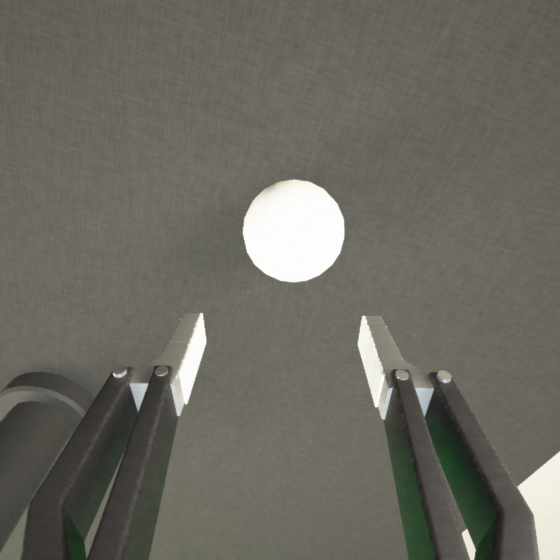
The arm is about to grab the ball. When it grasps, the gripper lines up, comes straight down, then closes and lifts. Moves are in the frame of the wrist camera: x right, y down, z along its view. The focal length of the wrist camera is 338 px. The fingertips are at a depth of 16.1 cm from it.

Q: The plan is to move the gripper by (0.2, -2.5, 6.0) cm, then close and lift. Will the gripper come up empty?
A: Yes.
